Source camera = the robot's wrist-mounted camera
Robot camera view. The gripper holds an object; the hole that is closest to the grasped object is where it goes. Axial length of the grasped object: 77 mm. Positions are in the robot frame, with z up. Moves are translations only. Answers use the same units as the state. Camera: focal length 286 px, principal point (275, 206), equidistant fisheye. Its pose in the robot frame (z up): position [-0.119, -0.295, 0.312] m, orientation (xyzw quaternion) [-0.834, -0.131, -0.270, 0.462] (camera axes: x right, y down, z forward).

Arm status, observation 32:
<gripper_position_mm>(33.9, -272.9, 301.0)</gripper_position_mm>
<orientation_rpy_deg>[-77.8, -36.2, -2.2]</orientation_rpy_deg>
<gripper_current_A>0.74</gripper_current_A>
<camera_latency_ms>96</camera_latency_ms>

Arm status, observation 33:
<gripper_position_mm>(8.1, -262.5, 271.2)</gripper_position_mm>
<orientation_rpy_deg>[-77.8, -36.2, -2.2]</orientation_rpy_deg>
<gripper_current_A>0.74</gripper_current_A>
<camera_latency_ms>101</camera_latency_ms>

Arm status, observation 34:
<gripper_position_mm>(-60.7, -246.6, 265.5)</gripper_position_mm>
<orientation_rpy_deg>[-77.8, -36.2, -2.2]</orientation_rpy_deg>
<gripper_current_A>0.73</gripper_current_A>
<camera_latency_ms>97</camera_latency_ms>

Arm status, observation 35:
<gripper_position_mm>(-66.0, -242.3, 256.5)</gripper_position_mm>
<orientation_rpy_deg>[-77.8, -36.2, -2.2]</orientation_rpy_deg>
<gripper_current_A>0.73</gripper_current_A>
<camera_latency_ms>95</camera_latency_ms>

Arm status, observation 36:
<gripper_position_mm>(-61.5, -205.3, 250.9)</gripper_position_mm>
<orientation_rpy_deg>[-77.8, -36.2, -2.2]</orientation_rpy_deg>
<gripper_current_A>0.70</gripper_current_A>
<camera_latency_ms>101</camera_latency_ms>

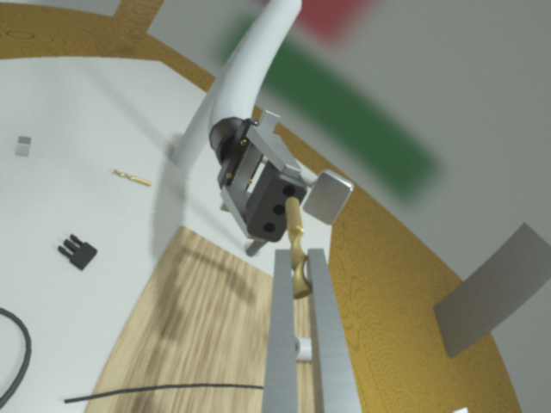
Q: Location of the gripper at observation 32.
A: (33.9, -272.9, 301.0)

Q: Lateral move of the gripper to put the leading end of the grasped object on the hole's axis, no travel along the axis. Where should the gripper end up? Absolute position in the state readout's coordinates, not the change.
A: (-59.6, -205.4, 250.5)
